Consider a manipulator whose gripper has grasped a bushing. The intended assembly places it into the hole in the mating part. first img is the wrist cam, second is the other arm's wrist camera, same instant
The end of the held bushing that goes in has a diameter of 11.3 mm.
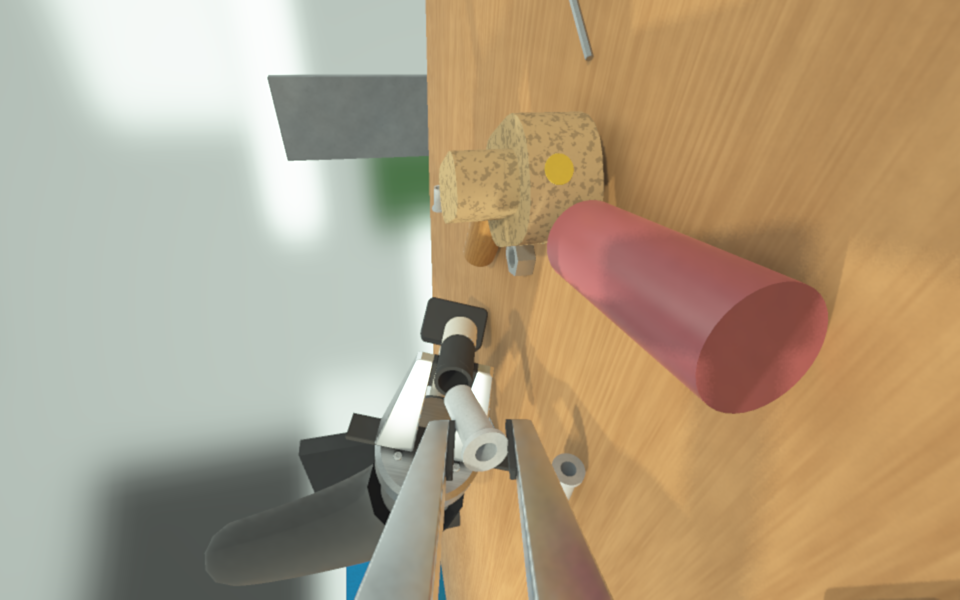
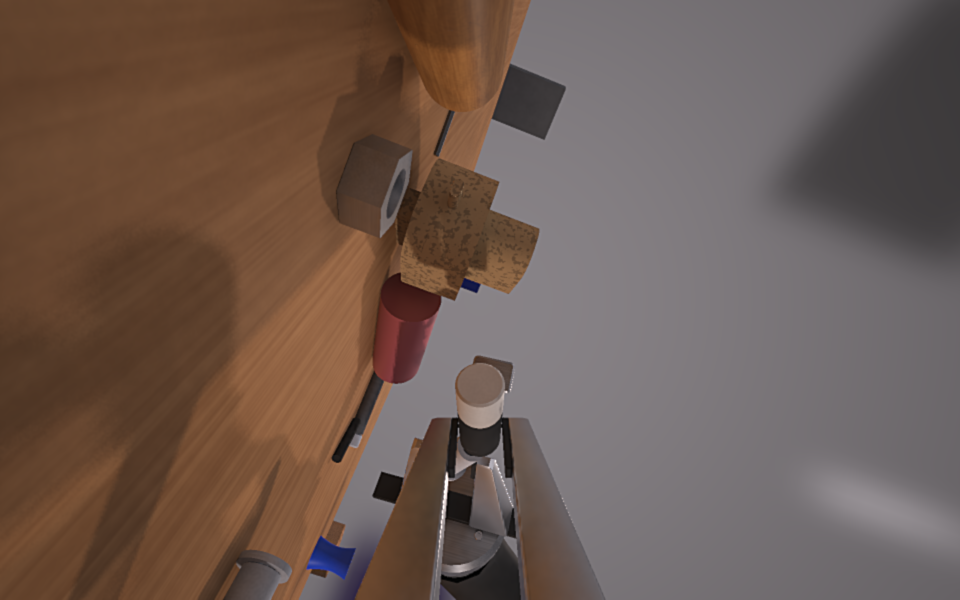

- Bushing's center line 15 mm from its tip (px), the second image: [459, 454]
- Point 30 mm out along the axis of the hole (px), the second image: [479, 465]
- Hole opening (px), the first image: [453, 382]
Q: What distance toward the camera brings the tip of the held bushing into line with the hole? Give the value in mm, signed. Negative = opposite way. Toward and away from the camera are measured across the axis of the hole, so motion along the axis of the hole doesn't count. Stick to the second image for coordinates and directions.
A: 0
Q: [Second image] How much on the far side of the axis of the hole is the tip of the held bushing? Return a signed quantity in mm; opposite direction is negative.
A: 0
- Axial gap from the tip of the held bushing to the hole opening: 8 mm
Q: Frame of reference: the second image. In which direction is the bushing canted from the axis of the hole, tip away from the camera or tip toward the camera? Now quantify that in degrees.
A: Toward, 8°
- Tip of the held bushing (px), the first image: [459, 398]
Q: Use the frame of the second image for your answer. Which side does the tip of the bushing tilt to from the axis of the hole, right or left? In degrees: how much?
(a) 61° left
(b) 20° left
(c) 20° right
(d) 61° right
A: c
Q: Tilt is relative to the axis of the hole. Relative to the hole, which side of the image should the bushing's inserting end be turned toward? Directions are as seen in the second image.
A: Left
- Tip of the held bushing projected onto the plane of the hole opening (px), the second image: [471, 437]
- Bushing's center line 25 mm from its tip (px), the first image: [482, 444]
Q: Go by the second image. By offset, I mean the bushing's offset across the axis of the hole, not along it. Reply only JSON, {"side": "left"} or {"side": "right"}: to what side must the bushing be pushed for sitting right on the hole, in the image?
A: {"side": "right"}
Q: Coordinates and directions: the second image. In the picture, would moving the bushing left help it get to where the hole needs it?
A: No
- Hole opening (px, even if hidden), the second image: [479, 436]
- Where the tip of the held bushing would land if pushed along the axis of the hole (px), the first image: [460, 385]
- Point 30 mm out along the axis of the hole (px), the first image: [444, 441]
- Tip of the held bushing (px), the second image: [471, 445]
